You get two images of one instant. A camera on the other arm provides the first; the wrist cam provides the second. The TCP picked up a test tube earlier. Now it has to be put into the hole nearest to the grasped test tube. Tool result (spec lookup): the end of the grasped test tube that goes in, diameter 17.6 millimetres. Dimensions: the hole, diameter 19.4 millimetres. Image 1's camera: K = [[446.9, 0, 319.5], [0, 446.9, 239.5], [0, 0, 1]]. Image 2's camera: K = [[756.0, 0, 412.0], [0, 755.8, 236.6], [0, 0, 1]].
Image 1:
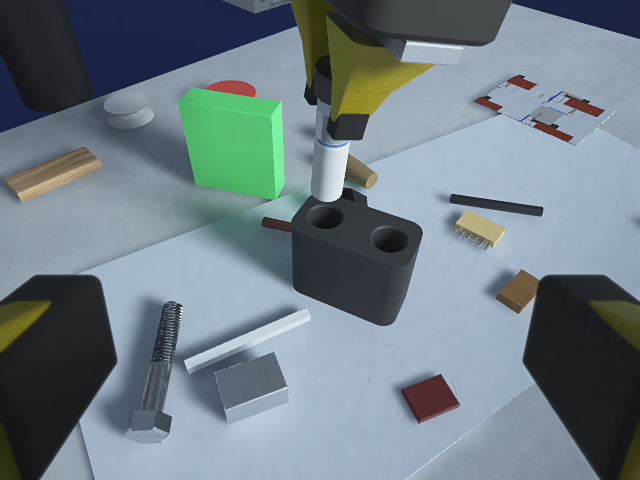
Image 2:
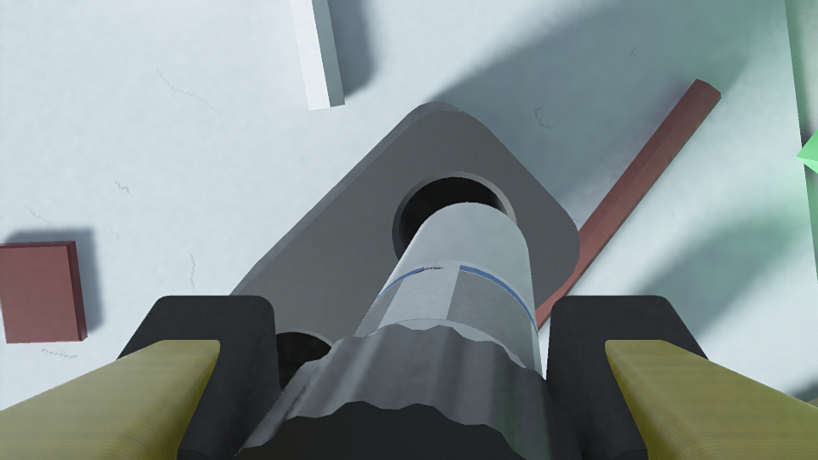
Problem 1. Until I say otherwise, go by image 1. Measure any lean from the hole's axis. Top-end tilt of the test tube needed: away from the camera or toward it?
The top end needs tilting 7° away from the camera.

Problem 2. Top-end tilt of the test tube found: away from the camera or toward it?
The top end is tilted 7° toward the camera.

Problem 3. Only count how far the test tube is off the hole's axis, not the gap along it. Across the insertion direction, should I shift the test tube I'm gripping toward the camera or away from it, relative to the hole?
I should shift it toward the camera.

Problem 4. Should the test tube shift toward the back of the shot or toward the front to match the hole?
Toward the front

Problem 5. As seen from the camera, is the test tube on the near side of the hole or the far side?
far

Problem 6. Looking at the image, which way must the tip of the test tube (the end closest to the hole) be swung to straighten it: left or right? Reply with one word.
right

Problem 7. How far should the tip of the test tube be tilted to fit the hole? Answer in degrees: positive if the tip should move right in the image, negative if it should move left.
+3°
